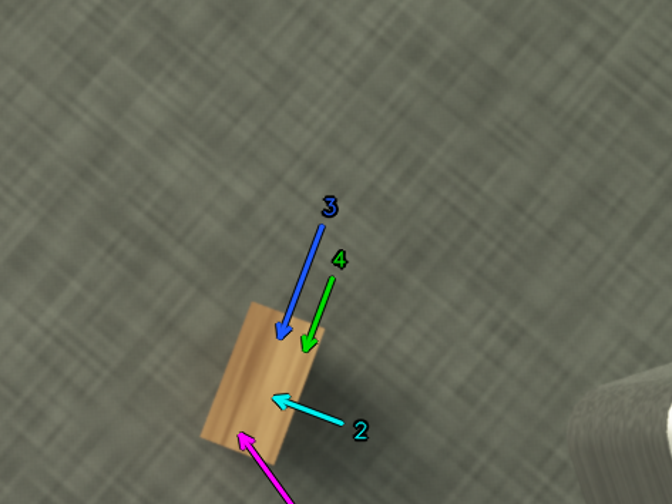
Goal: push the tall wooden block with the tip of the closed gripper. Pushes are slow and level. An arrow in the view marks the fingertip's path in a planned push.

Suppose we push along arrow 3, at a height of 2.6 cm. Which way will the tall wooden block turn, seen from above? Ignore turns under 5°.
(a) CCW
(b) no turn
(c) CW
b
